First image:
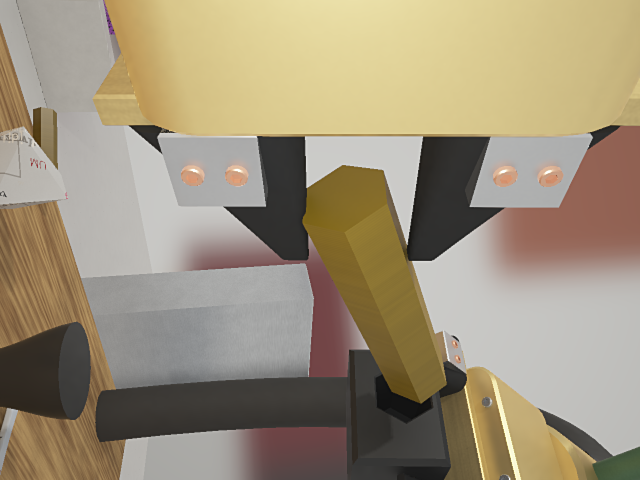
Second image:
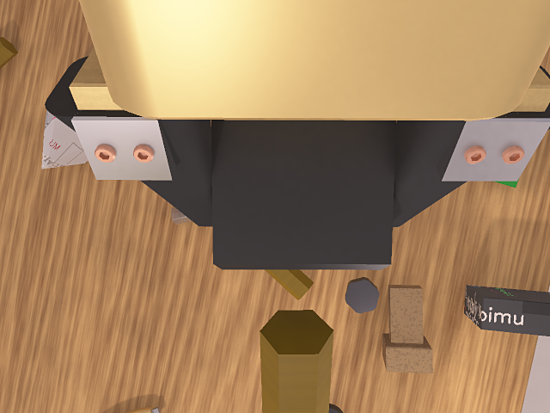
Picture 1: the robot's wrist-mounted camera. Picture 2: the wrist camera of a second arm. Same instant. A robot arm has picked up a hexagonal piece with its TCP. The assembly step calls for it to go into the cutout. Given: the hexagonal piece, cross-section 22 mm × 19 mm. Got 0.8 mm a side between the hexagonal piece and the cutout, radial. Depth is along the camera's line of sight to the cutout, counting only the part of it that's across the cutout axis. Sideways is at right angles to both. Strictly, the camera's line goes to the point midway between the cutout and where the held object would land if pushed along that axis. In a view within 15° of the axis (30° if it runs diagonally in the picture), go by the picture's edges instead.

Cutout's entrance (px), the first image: (403, 391)
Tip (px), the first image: (416, 373)
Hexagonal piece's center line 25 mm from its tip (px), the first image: (402, 338)
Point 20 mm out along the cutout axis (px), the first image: (409, 366)
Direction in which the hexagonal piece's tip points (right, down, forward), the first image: [0.32, 0.64, 0.70]
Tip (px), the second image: (296, 330)
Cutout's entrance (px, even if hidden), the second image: (286, 258)
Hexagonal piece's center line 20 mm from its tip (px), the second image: (296, 380)
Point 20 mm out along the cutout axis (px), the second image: (285, 323)
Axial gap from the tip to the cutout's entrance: 21 mm
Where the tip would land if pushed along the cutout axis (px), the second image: (297, 260)
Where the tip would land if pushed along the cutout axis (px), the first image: (409, 399)
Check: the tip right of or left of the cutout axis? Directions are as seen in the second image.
Right
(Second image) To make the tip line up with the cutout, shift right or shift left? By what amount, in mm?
Left, 3 mm
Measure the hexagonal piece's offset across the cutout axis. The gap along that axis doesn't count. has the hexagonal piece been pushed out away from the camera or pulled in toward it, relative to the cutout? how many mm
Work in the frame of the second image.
pulled in toward the camera, 2 mm
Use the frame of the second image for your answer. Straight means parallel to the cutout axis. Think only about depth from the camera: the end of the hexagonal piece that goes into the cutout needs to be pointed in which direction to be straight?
Away from the camera
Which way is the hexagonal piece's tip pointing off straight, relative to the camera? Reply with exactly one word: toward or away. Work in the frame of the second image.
toward
